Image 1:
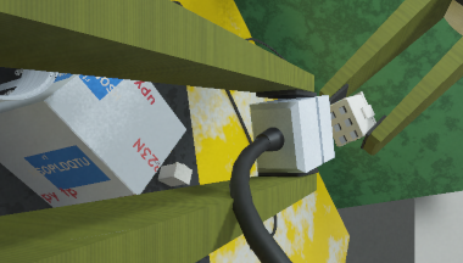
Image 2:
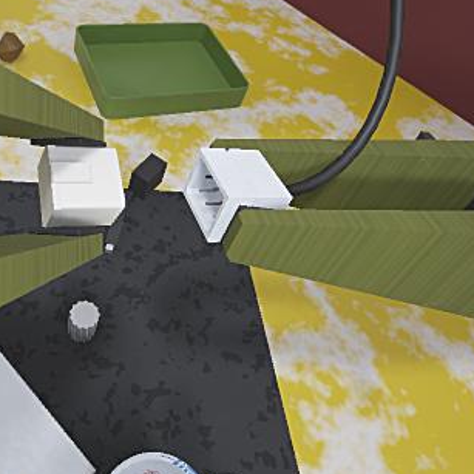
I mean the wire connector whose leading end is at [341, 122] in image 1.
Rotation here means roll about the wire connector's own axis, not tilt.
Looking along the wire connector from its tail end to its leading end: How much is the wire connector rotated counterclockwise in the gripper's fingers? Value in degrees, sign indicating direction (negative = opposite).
27
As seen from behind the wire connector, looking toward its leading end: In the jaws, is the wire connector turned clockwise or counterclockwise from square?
Counterclockwise
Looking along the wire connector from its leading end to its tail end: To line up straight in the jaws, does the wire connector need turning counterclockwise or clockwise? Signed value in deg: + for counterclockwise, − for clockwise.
27
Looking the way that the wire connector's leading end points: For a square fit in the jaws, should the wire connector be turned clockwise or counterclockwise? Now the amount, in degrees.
Clockwise, 27 degrees
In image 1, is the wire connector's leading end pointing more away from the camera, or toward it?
Toward
